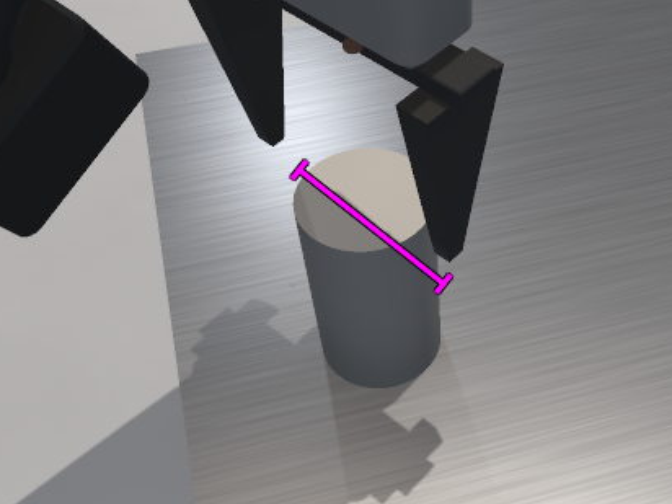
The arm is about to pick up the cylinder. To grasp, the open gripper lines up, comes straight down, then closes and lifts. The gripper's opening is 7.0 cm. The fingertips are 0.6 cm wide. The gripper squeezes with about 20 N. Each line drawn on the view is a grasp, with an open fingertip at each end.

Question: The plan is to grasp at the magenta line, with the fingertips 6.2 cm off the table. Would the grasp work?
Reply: Yes.
